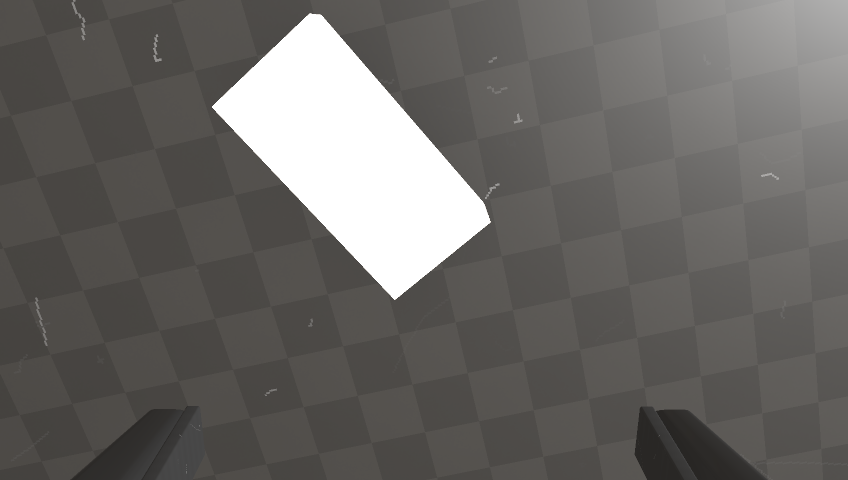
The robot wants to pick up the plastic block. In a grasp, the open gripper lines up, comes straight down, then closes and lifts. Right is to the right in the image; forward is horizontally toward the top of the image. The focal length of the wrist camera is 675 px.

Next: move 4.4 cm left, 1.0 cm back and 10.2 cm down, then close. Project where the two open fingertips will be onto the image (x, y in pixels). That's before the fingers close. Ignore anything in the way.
(168, 277) and (403, 277)

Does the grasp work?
No

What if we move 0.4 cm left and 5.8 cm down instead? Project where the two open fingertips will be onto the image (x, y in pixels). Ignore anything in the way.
(256, 301) and (551, 302)

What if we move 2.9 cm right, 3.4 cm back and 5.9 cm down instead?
(387, 413) and (664, 413)

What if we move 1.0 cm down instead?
(220, 398) and (619, 398)

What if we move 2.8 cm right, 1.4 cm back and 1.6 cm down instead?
(372, 446) and (744, 446)

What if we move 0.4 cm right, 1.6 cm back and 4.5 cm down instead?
(282, 382) and (590, 382)

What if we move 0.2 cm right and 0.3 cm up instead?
(208, 438) and (651, 438)
